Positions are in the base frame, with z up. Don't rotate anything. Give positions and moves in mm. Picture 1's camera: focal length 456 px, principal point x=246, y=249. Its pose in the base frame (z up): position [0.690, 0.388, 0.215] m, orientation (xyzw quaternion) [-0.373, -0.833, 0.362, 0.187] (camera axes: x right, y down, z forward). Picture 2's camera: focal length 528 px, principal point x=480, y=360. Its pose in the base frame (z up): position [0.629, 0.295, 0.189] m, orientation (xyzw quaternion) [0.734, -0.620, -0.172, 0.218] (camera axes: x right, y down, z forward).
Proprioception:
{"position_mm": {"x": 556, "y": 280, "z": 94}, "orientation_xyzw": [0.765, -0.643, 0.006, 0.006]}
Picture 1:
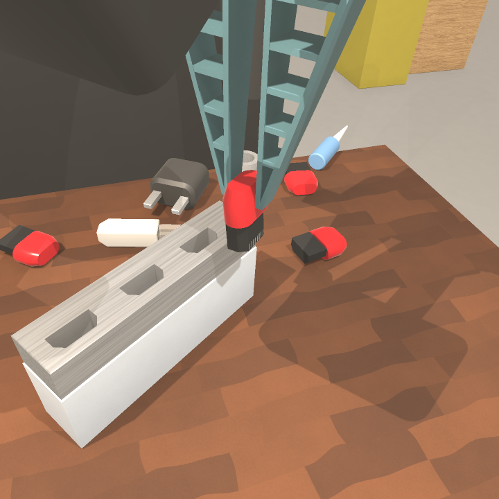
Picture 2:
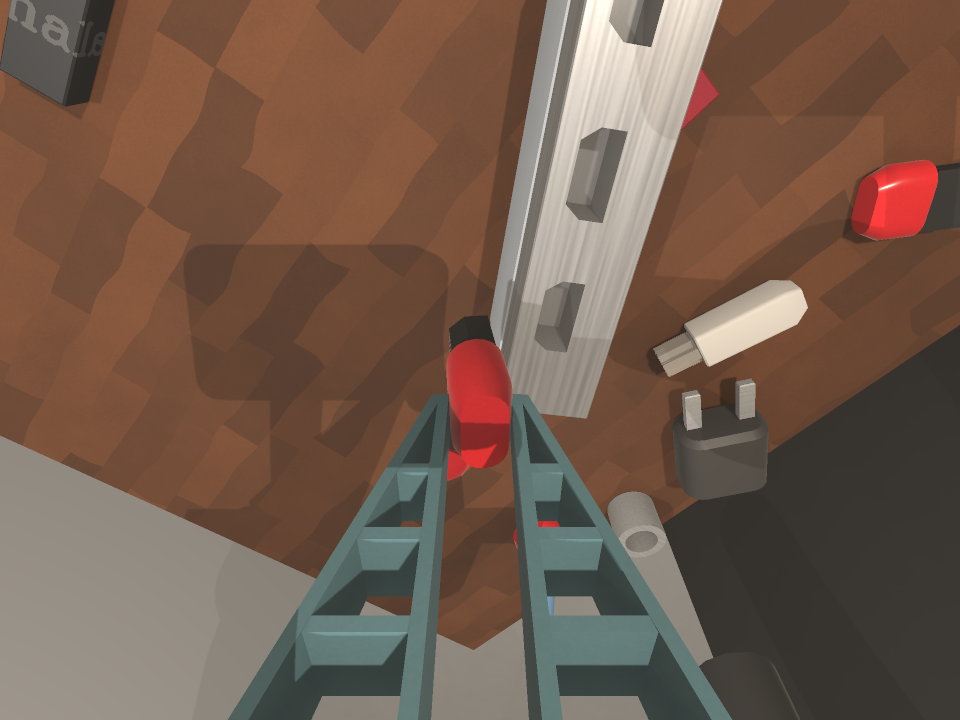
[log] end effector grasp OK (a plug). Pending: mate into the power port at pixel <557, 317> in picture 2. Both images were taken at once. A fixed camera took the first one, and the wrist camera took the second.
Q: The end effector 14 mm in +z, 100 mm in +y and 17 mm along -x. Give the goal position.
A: {"x": 539, "y": 380, "z": 108}
